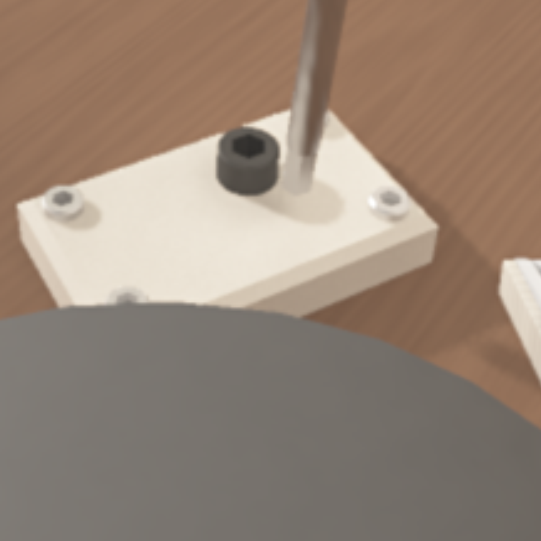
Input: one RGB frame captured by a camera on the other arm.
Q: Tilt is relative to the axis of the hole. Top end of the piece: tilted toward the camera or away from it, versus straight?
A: Toward

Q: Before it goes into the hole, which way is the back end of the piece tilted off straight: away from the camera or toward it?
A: The back end is tilted 9.6° toward the camera.

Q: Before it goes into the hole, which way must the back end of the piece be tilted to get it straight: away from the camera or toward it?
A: The back end must be tilted 9.6° away from the camera.

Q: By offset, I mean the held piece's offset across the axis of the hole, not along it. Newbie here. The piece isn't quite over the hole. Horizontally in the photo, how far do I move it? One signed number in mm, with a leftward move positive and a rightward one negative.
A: +8 mm

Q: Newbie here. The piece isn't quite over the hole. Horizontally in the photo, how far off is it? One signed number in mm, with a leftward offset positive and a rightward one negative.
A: -8 mm

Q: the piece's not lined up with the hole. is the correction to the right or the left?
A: to the left

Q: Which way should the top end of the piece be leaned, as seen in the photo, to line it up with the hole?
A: Left

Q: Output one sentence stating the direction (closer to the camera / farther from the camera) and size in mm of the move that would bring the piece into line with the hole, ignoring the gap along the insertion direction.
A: Move it 8 mm farther from the camera.
